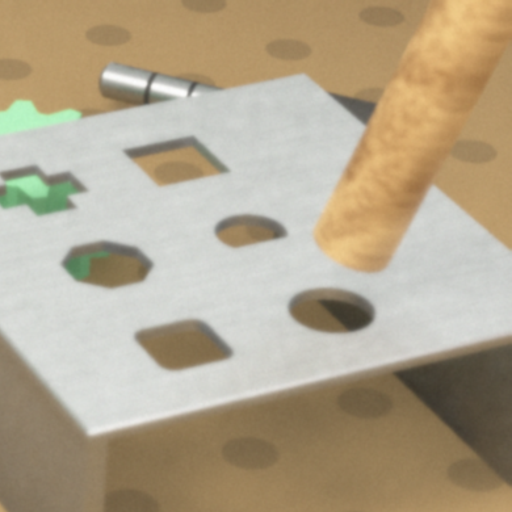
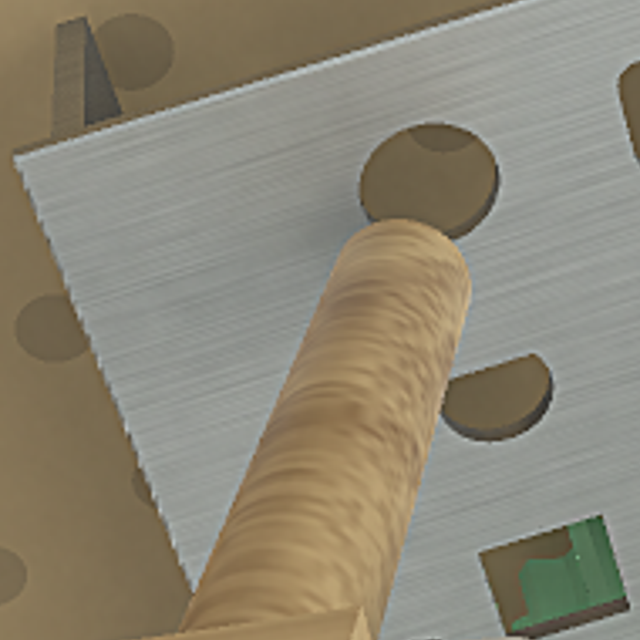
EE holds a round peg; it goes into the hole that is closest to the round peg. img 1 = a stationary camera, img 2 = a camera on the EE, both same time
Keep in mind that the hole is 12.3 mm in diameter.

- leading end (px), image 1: x=351, y=246
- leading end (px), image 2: x=402, y=283
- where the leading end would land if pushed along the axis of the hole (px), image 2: x=391, y=236
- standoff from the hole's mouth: 7.4 mm
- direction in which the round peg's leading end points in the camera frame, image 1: [-0.30, 0.72, 0.63]
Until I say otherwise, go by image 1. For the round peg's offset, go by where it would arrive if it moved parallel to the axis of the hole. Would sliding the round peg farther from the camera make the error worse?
Yes
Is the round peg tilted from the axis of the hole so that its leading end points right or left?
left
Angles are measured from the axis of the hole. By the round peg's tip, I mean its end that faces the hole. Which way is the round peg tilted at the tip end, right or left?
Left
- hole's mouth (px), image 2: x=429, y=185
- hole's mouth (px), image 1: x=331, y=310
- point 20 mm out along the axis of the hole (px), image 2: x=467, y=318
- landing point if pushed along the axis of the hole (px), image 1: x=346, y=290
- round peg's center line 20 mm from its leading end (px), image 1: x=411, y=132
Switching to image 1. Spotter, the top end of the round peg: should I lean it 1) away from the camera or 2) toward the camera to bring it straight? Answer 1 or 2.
1
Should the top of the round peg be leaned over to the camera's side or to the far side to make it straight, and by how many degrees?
To the far side, 2 degrees.
